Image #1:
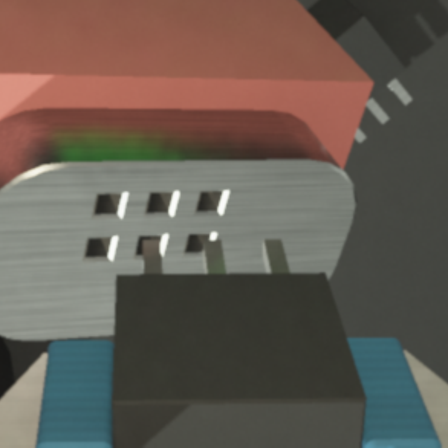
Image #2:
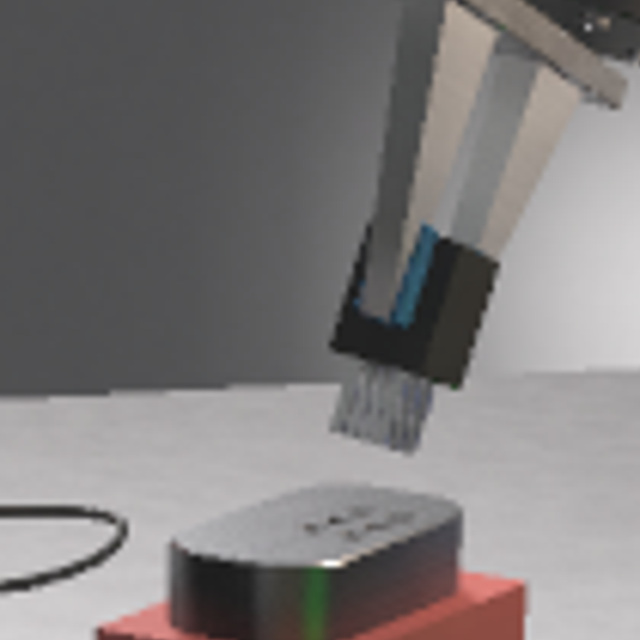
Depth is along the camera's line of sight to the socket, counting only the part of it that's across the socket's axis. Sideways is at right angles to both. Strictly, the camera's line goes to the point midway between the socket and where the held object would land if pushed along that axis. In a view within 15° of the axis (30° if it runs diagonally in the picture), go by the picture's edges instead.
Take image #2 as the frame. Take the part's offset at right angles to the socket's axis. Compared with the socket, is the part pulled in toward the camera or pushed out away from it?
Pulled in

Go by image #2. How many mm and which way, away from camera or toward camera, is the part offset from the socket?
3.9 mm toward the camera.

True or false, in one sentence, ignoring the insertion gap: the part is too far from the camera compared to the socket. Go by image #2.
False, it is not too far from the camera.

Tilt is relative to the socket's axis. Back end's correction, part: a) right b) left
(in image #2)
b

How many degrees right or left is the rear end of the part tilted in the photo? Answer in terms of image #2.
15° right.

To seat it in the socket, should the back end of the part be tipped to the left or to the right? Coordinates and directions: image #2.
left

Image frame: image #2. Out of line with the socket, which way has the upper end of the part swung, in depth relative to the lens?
Away from the lens

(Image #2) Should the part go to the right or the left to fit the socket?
It should go to the left.
